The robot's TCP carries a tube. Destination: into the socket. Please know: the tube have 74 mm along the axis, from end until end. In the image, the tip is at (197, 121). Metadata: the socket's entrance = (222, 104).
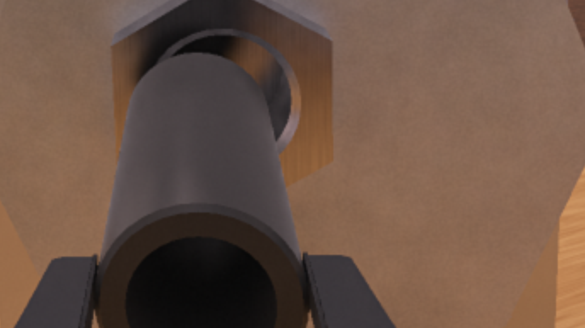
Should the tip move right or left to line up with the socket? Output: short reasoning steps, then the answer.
Tip at (197, 121), socket at (222, 104)
Gap along the axis ≈ 11.4 mm
Pushed straight in, it lands at (196, 103)
Its miss has a component of 25.1 px left
Scale that way ≈ 4.28 px/mm
Offset = 25.1 / 4.28 = 5.9 mm
Final answer: right
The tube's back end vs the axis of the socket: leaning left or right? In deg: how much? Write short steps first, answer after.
Tip at (197, 121)
50 mm back along its center line: (199, 227)
If it were straight, that would be at (202, 226)
The difference has a component of 2.6 px left
At about 5.85 px/mm, that's 2.6 / 5.85 = 0.4 mm
Its back end leans asin(0.4 / 50) = 0° that way
Final answer: 0 degrees
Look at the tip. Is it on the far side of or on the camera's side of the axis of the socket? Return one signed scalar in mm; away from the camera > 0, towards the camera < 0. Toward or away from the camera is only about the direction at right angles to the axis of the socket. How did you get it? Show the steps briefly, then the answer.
Tip at (197, 121), socket at (222, 104)
Gap along the axis ≈ 11.4 mm
Pushed straight in, it lands at (196, 103)
Its miss has a component of 2.3 px towards the camera
Scale that way ≈ 4.06 px/mm
Offset = 2.3 / 4.06 = 0.6 mm
Final answer: -0.6
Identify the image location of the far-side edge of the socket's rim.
(227, 169)
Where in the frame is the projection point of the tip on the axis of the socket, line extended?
(224, 121)
